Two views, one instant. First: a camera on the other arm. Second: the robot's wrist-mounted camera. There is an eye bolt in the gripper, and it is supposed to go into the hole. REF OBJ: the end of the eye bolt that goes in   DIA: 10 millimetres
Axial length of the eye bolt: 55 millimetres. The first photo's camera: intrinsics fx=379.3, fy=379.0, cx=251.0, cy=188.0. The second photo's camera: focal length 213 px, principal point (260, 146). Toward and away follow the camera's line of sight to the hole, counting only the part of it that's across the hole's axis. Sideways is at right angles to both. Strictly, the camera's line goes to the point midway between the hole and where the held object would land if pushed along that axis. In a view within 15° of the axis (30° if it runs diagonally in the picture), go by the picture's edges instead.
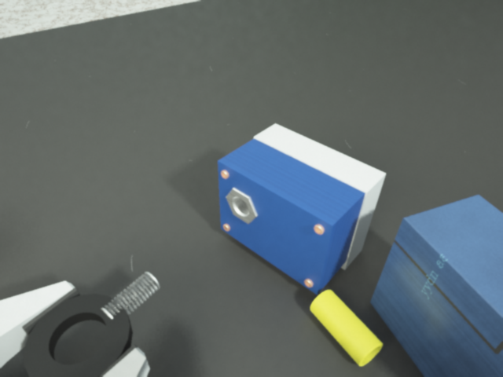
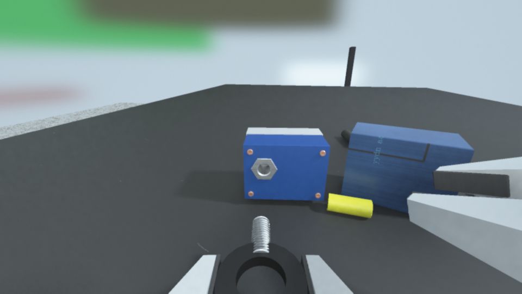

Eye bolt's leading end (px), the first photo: (152, 280)
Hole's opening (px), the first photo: (240, 206)
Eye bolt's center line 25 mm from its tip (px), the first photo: (104, 320)
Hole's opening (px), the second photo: (264, 169)
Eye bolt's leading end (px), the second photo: (261, 222)
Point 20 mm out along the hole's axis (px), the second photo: (263, 182)
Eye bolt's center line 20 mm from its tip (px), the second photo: (261, 251)
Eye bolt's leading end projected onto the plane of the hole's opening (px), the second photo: (264, 174)
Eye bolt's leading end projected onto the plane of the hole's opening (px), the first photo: (240, 213)

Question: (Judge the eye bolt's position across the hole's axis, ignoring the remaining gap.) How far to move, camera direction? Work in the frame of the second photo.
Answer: 4.5 mm toward the camera.

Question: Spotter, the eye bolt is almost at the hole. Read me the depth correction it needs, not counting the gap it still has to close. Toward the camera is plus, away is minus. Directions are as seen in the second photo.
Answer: +4.5 mm

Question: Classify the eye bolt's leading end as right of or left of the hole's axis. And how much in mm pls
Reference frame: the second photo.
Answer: Right, 0.3 mm

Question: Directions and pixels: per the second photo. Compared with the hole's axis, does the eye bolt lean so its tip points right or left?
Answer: Left

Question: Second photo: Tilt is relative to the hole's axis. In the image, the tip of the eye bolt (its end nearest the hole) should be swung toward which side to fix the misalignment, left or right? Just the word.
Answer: right

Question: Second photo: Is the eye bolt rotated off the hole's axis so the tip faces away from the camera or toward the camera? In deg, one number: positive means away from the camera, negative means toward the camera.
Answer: -1
